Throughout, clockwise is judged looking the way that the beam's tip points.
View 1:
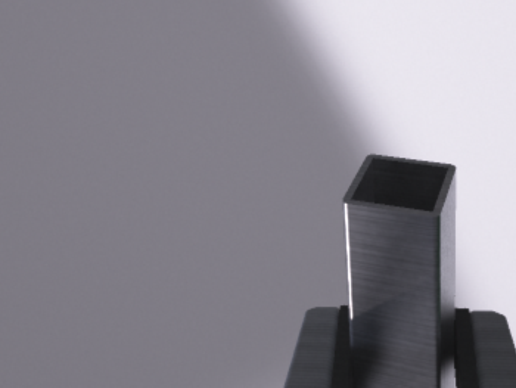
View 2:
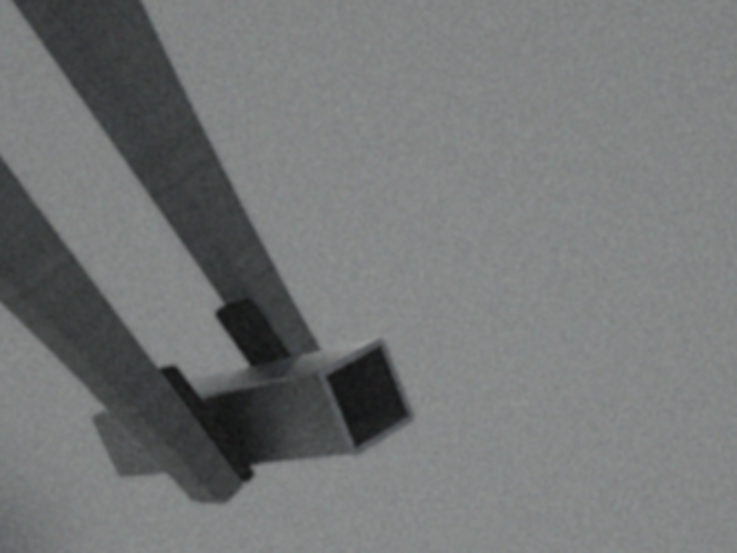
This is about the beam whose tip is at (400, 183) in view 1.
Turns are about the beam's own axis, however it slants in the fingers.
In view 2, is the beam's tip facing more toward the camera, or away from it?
Toward

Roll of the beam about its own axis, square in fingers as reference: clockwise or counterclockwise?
Counterclockwise
